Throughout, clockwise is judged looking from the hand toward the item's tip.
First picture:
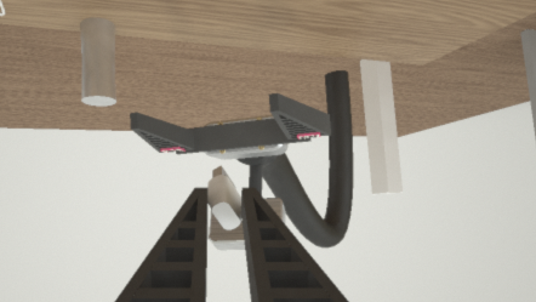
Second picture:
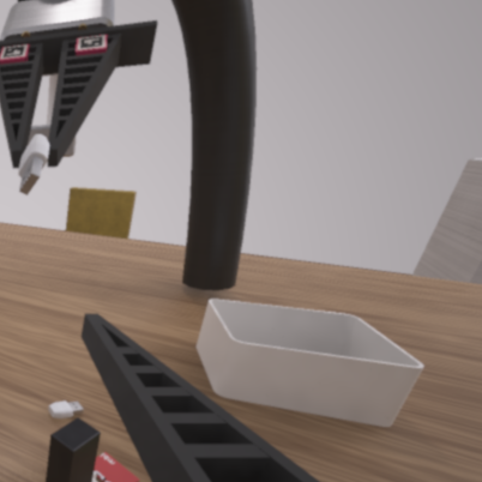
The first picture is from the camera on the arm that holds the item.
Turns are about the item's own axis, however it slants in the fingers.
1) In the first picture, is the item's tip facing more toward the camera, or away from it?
away
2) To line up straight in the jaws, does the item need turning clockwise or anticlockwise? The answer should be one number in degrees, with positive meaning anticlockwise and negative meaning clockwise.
-32
